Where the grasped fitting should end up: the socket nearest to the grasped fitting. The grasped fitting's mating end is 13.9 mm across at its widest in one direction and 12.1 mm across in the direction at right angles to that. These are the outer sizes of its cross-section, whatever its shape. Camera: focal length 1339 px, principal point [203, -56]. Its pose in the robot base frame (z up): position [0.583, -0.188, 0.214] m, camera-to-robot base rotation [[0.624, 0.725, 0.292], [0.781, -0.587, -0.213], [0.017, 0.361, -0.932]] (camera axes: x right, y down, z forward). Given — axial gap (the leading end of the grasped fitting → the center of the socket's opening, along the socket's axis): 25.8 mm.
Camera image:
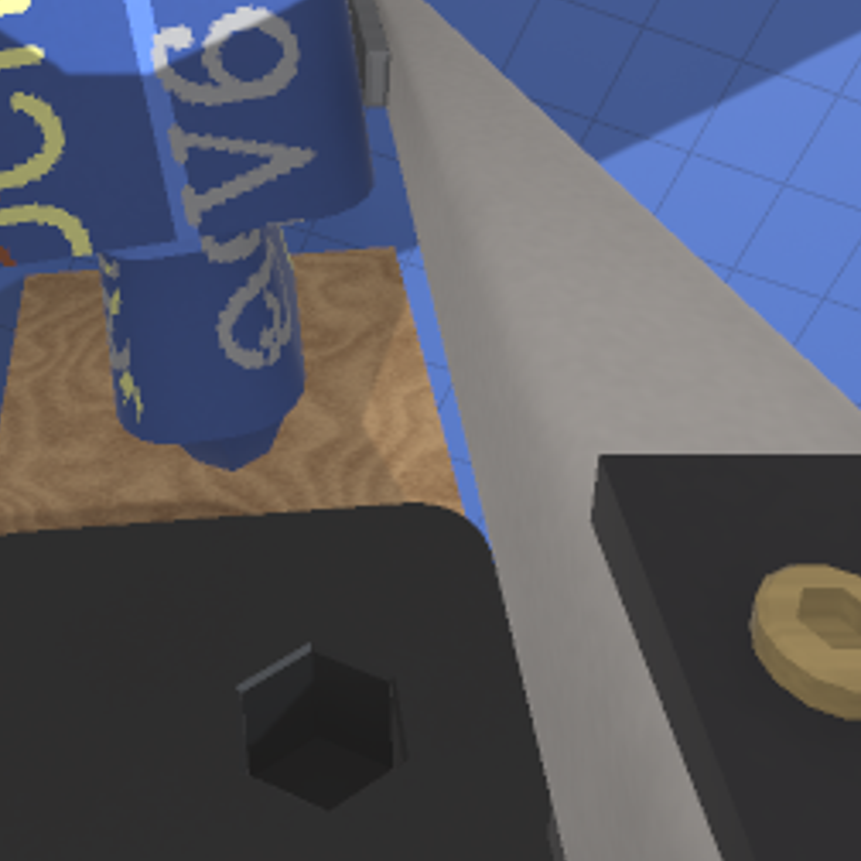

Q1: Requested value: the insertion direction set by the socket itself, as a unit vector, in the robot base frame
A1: [0.83, -0.56, 0.00]

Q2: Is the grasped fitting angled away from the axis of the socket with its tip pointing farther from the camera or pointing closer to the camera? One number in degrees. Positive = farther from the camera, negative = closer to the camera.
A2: 0.0

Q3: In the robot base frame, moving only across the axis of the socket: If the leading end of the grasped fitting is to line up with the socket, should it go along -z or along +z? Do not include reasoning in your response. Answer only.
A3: +z

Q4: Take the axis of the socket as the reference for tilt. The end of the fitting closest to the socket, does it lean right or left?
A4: It leans right.

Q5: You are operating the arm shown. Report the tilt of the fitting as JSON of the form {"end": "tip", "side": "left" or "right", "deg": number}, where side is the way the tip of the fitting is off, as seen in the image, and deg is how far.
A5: {"end": "tip", "side": "right", "deg": 5.6}

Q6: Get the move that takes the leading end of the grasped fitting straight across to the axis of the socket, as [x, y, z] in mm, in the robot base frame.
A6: [3.2, 4.8, 7.9]

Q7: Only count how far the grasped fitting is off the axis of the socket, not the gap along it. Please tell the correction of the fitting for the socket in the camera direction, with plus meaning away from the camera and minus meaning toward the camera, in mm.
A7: -7.9 mm

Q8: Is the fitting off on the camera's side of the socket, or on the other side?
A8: the other side

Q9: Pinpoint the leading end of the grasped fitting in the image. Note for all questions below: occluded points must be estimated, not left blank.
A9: [233, 441]

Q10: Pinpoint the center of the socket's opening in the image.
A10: [319, 722]

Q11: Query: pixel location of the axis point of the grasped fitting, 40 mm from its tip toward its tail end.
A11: [148, 45]

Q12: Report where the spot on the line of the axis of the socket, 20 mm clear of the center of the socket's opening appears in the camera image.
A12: [308, 554]

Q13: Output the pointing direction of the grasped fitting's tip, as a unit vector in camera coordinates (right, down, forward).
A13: [0.18, 0.92, 0.36]

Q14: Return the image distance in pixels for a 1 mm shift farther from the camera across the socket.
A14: 9.9

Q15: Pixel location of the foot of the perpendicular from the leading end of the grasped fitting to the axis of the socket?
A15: [305, 502]

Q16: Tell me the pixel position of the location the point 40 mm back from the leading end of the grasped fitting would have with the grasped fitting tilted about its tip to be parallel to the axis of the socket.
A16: [197, 39]

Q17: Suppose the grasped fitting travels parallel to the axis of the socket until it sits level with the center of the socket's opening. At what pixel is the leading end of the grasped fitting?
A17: [251, 652]

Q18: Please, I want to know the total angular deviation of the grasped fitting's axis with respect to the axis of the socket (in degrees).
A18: 5.6°
